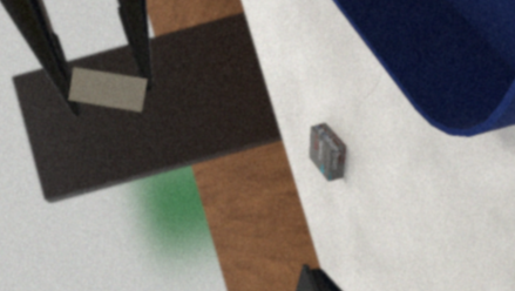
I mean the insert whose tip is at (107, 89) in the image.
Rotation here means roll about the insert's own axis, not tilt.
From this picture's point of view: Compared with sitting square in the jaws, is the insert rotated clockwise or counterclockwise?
clockwise
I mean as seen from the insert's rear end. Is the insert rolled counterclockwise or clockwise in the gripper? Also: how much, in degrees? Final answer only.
counterclockwise, 29°
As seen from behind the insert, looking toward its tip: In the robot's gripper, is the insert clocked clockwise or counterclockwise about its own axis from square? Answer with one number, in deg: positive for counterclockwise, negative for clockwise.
29
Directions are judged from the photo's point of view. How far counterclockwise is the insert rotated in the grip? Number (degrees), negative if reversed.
-29
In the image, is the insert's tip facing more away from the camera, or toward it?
toward
